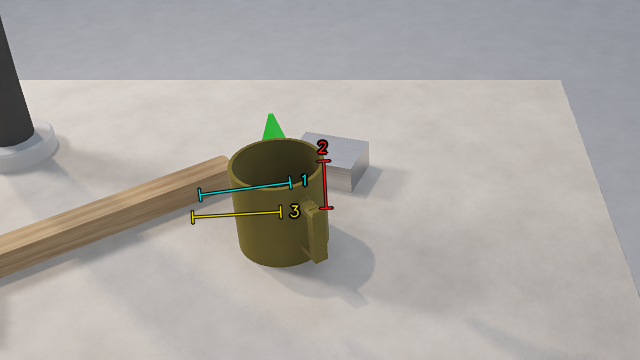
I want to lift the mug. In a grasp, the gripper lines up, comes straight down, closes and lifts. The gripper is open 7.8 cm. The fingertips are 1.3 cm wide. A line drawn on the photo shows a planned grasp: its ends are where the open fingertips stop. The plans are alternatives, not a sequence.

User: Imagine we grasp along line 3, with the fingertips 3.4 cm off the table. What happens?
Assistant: It's held firmly, and lifts cleanly.

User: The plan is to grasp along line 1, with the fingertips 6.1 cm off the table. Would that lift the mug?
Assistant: Yes.
